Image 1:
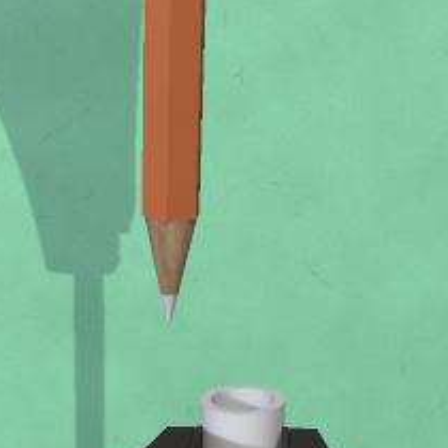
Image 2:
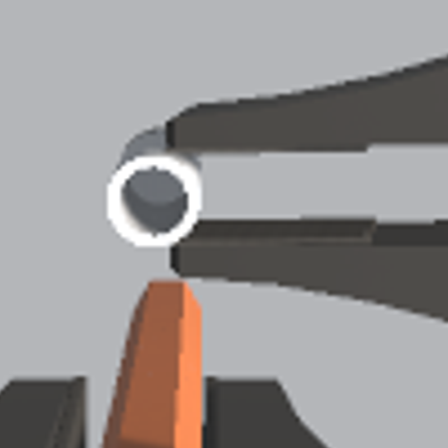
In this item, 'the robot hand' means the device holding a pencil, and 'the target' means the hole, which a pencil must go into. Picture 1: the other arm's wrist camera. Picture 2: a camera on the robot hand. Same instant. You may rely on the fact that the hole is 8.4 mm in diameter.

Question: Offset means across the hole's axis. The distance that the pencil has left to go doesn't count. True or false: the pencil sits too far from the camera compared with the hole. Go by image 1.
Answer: False
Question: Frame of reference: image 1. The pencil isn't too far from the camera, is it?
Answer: No, it isn't.
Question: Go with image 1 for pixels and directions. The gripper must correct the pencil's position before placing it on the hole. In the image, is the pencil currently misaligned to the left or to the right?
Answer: To the left
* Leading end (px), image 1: (168, 318)
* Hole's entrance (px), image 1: (242, 399)
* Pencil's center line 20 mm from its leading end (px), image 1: (172, 155)
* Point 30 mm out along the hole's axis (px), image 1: (242, 164)
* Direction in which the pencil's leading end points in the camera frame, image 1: [-0.06, 0.94, 0.35]
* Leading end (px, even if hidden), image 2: (169, 293)
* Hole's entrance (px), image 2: (153, 201)
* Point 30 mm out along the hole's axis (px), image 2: (144, 240)
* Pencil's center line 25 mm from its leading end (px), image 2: (165, 326)
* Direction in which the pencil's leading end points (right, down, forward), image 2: [0.01, -0.10, 1.00]
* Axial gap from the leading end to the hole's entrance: 11.3 mm
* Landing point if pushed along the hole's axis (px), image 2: (171, 276)
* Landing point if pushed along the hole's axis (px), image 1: (171, 403)
